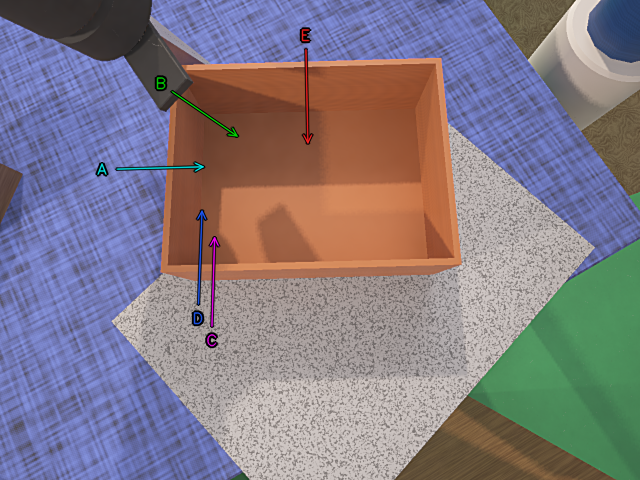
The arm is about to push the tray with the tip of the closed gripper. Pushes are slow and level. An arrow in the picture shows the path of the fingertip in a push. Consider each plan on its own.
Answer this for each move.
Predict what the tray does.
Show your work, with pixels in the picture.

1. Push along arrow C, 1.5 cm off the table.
Center of mass: (310, 180)
Path: (211, 326) to (214, 237)
Looking along the push, its line passes 7.1 cm left of the center of mass.
Pushing on the left turns it clockwise.
Answer: It slides, and turns clockwise by about 15° (seen from above).

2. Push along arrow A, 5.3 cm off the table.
Center of mass: (310, 180)
Path: (116, 169) to (203, 166)
Looking along the push, its line passes 0.1 cm right of the center of mass.
That leaves almost no lever to turn it.
Answer: It slides along with almost no turn.
